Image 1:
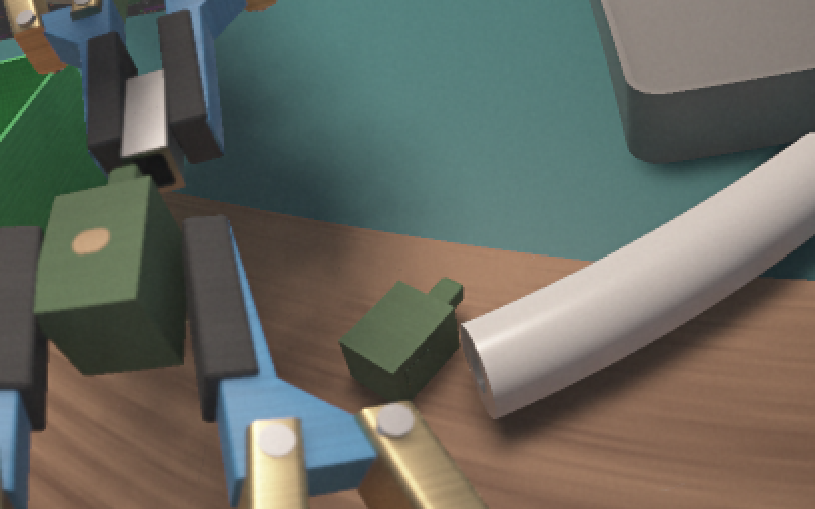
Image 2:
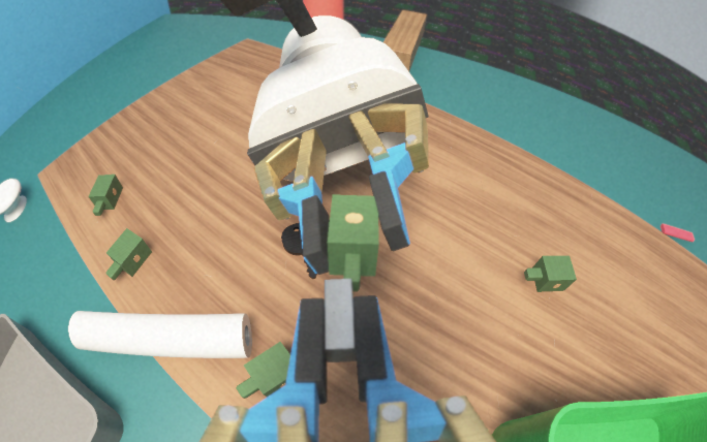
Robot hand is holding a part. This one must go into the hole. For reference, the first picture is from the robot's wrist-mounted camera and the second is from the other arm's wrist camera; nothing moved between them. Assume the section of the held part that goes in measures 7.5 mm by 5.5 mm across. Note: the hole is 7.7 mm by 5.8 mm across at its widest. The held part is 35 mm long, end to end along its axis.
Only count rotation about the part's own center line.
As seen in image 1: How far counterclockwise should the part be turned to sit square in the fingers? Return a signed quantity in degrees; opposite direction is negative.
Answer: -21
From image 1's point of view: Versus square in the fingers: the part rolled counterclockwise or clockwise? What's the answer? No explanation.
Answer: counterclockwise
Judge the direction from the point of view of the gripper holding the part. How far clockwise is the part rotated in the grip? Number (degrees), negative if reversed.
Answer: -21
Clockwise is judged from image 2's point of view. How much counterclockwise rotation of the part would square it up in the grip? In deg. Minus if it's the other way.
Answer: +21
